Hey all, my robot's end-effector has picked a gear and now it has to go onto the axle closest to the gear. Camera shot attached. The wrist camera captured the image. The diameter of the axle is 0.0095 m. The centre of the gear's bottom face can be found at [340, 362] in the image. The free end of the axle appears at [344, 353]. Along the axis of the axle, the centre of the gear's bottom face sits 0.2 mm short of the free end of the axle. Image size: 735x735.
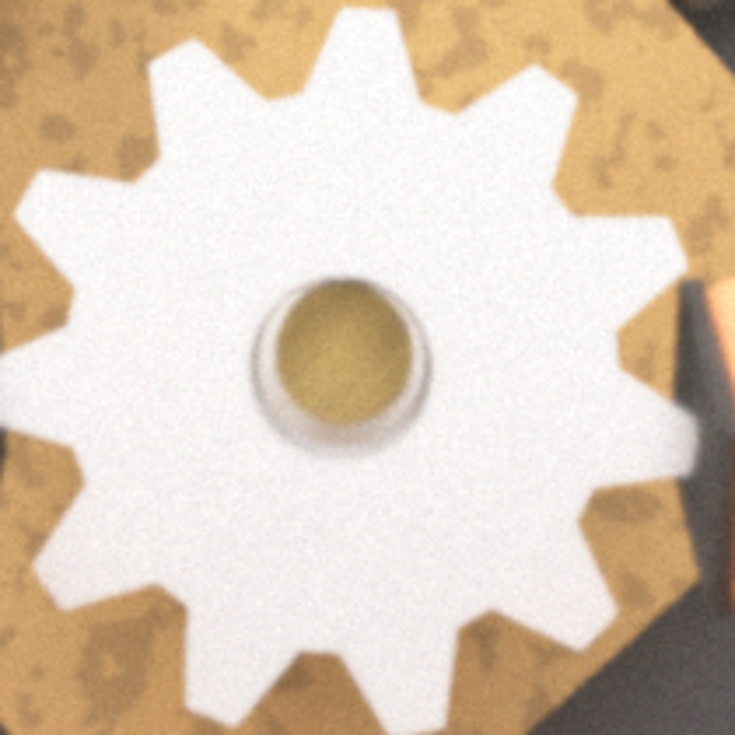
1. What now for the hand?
It's lined up and straight, so guide it straight on.
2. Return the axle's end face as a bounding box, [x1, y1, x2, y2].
[274, 283, 414, 424]
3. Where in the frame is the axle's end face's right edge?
[414, 353]
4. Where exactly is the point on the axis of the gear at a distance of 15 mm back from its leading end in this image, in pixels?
[341, 367]
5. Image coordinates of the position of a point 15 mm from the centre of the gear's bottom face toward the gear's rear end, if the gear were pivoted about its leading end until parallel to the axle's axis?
[341, 367]
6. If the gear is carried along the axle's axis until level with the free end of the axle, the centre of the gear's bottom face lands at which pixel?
[340, 362]
